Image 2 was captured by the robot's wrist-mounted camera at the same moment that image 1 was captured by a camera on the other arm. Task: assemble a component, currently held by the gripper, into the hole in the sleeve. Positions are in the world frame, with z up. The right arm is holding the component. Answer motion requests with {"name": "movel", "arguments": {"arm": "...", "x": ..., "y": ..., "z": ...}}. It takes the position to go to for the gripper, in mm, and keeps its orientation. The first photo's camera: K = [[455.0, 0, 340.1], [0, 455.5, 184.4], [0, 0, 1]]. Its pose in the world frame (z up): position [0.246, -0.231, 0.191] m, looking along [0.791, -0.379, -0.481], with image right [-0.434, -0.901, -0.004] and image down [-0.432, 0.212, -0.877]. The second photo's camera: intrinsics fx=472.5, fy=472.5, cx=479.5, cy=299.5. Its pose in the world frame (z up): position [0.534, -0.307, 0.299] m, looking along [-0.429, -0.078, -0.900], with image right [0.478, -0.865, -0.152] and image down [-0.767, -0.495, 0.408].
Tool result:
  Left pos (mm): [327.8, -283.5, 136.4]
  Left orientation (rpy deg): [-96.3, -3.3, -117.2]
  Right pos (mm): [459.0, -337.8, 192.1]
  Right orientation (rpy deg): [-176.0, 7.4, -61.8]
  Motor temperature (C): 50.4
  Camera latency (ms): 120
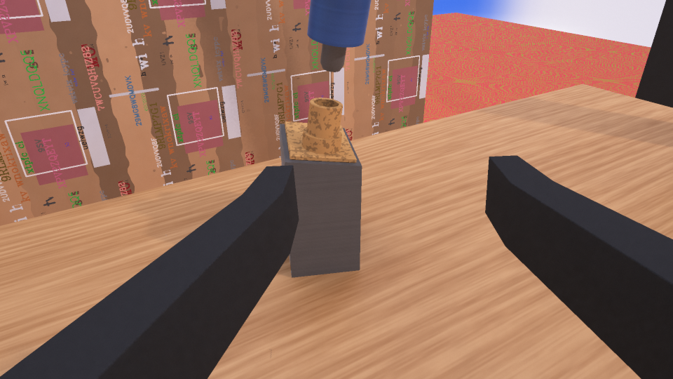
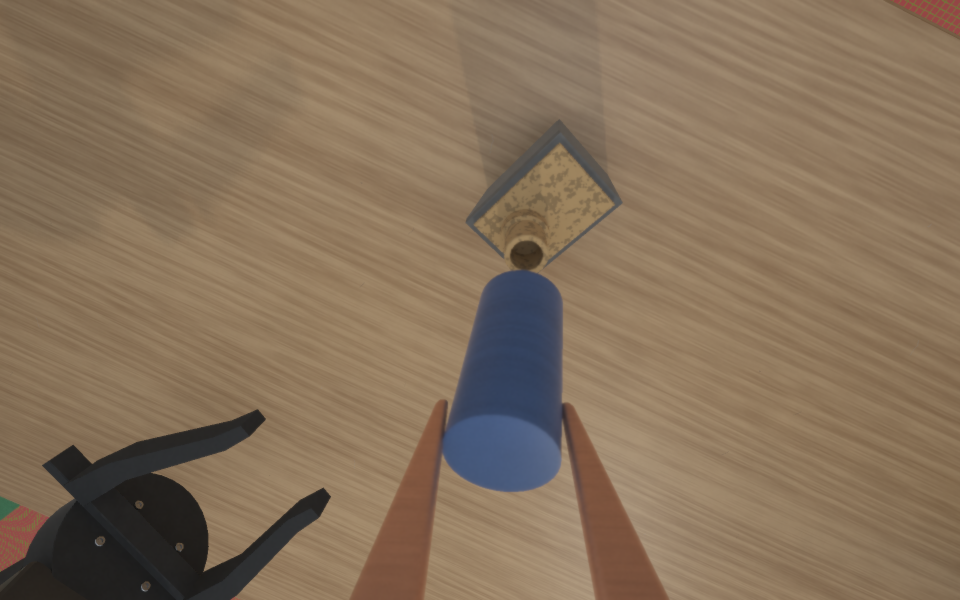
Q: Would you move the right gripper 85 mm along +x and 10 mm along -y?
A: {"name": "movel", "arguments": {"arm": "right", "x": 544.0, "y": -347.8, "z": 192.1}}
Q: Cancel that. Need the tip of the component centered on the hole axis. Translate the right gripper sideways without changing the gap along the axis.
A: {"name": "movel", "arguments": {"arm": "right", "x": 460.8, "y": -338.3, "z": 192.1}}
